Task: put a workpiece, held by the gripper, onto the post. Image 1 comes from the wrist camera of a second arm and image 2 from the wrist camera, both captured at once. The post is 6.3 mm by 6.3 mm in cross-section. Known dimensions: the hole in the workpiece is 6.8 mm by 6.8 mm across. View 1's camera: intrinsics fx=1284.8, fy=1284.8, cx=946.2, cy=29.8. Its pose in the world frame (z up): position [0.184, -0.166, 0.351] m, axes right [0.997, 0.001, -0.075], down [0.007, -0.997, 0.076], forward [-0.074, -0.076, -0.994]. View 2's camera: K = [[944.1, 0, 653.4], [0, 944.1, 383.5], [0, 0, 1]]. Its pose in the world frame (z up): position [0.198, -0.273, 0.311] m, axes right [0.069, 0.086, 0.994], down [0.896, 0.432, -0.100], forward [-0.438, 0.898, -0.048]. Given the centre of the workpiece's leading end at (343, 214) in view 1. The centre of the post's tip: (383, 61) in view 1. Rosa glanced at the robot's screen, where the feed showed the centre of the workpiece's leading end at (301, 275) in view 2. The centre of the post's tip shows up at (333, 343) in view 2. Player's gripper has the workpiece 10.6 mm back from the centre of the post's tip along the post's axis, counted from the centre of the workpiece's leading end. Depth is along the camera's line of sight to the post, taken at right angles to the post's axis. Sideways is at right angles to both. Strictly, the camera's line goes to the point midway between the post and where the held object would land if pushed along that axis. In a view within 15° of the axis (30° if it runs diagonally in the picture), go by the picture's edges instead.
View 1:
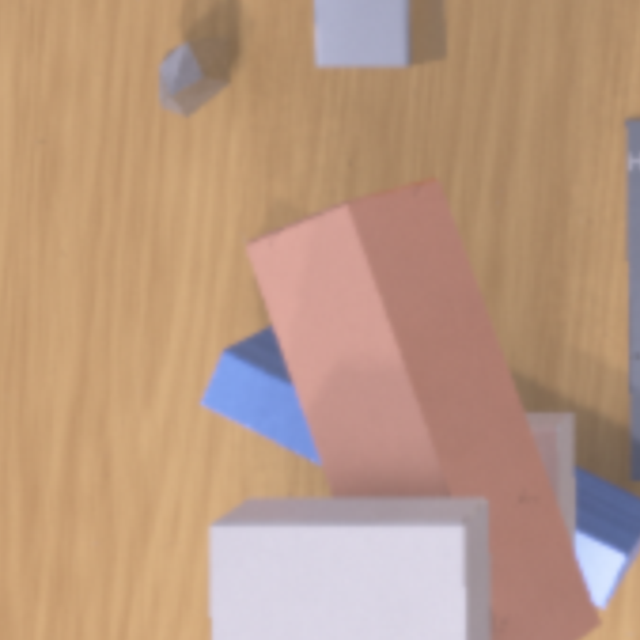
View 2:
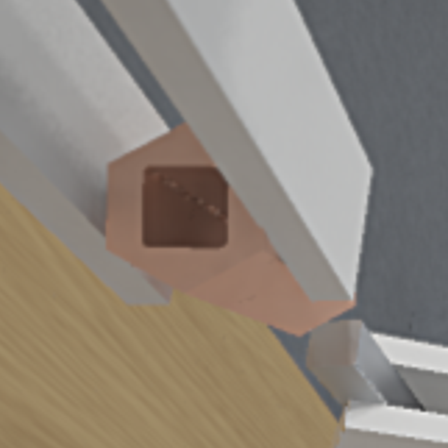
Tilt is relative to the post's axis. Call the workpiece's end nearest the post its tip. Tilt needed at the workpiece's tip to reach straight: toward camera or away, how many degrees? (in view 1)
Toward, 18°

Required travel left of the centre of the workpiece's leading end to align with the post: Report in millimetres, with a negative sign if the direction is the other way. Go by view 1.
-2.8

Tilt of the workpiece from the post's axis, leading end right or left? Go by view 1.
Left

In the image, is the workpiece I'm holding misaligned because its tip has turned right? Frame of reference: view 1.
No

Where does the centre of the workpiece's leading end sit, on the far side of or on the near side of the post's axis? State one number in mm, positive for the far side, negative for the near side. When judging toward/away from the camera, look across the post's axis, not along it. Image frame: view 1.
1.5

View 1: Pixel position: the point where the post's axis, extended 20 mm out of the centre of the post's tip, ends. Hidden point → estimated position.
(391, 350)

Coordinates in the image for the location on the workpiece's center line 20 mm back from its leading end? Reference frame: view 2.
(238, 238)

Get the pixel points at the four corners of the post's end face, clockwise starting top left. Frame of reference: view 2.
(312, 321), (362, 319), (355, 365), (304, 367)

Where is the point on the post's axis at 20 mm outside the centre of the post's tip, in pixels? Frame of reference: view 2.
(260, 252)

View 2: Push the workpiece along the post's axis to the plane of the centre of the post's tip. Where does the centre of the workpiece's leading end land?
(336, 320)

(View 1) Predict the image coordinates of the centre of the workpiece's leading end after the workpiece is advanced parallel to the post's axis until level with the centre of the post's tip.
(338, 61)

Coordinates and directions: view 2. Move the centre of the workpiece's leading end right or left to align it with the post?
Left

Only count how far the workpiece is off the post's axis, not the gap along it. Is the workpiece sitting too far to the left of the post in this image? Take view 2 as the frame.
No
